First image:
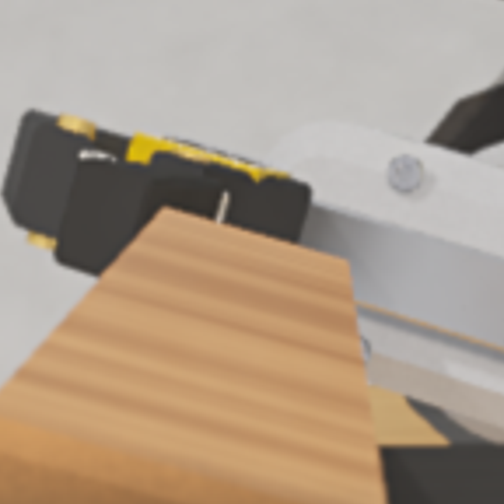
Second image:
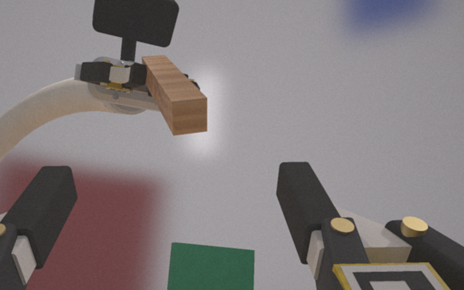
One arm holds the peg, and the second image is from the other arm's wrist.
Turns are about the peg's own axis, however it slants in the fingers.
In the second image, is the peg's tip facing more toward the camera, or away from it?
Toward
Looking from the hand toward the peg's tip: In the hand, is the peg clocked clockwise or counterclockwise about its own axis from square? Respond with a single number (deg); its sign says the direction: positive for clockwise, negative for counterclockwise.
17
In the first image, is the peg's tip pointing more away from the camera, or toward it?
Away
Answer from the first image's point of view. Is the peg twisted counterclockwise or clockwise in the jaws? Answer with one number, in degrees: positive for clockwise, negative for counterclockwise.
17
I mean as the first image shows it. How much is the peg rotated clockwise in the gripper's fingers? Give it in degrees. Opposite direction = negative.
17
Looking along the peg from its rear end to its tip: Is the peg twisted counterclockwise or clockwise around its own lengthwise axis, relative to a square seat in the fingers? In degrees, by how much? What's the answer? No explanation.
Clockwise, 17 degrees
